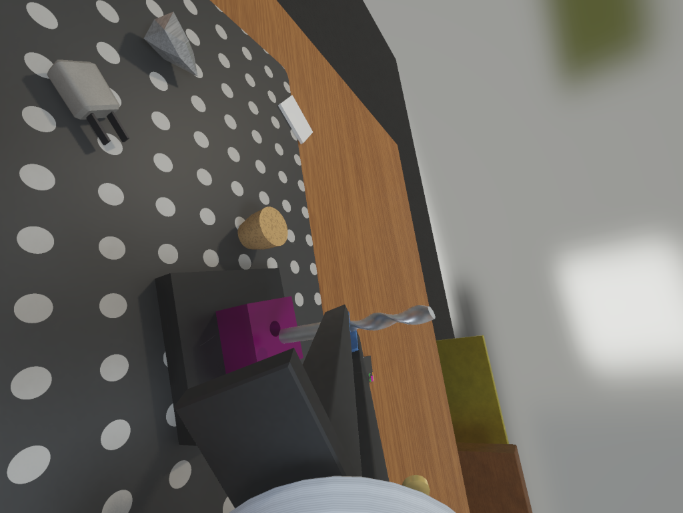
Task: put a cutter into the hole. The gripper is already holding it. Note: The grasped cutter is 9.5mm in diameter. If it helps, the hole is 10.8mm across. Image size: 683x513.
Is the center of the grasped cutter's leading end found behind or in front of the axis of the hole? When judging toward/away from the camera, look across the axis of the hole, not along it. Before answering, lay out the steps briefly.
Leading end at [282, 336], hole at [275, 328]
Gap along the axis ≈ 11.7 mm
Pushed straight in, it lands at [269, 338]
Its miss has a component of 6.7 px toward the viewer
Scale that way ≈ 1.02 px/mm
Offset = 6.7 / 1.02 = 6.6 mm
Answer: in front
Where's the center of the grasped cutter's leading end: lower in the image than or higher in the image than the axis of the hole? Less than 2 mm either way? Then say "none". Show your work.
Leading end at [282, 336], hole at [275, 328]
Gap along the axis ≈ 11.7 mm
Pushed straight in, it lands at [269, 338]
Its miss has a component of 8.6 px toward the bottom of the picture
Scale that way ≈ 1.49 px/mm
Offset = 8.6 / 1.49 = 5.8 mm
Answer: lower
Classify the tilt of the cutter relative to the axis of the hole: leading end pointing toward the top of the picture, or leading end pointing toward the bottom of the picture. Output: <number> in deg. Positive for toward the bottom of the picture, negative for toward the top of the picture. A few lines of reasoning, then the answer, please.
Leading end at [282, 336]
50 mm back along its center line: [345, 326]
If it were straight, that would be at [347, 325]
The difference has a component of 0.1 px toward the top of the picture
At about 1.76 px/mm, that's 0.1 / 1.76 = 0.1 mm
Its tail end leans asin(0.1 / 50) = 0° that way
Answer: 0
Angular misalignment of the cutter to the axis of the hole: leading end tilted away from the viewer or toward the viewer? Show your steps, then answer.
If it were straight, the cutter would be seen about 49° from end-on
It's seen about 46° from end-on
Its tail end leans 49 - 46 = 3° toward the viewer, so its leading end points away from the viewer
Answer: away
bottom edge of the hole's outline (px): [276, 336]
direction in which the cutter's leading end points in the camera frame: [-0.82, 0.24, 0.51]
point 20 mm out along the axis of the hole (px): [297, 324]
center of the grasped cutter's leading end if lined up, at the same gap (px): [288, 326]
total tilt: 3°
